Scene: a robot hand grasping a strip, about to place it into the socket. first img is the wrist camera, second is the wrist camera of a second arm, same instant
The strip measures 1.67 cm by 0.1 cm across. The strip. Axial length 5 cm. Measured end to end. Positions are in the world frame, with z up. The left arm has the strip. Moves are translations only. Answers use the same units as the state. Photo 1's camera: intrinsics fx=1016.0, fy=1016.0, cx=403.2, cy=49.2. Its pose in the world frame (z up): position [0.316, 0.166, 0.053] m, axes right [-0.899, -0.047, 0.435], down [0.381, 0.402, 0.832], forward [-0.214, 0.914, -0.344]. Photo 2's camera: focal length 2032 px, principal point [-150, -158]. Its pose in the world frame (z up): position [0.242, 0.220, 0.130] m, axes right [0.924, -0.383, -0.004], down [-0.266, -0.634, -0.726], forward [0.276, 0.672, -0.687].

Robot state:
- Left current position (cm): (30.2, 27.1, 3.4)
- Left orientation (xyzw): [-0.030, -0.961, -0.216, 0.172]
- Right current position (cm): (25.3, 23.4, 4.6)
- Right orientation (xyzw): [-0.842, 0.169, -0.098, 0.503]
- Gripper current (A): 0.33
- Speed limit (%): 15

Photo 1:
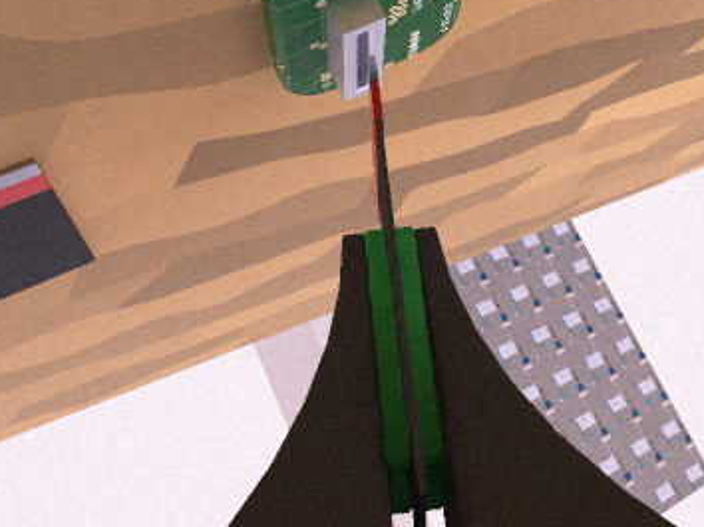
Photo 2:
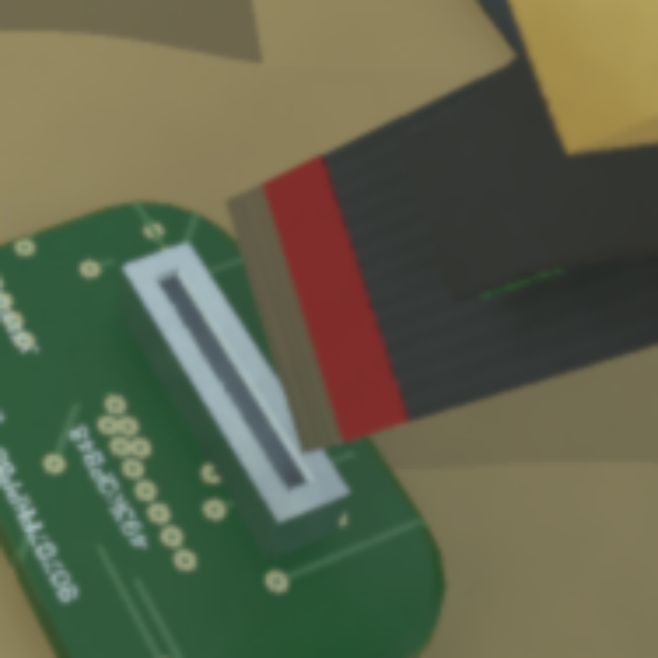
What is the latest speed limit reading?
15%

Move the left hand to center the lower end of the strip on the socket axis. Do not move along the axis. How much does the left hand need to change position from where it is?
(-0.2, 0.1, 0.0)
